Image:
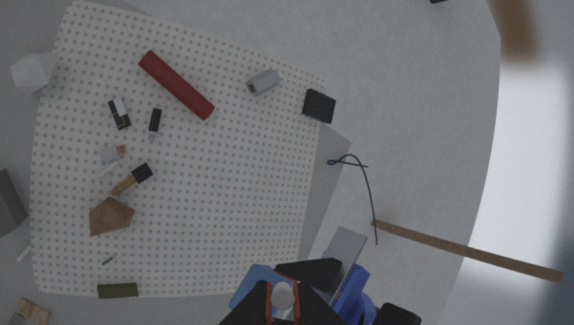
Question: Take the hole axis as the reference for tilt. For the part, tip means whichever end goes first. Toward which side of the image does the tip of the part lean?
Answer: Left
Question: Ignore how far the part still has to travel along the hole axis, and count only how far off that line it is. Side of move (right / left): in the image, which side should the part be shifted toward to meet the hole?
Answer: Left
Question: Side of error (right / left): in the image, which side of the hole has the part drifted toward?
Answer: Right
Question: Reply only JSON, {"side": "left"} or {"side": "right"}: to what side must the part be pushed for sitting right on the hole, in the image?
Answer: {"side": "left"}
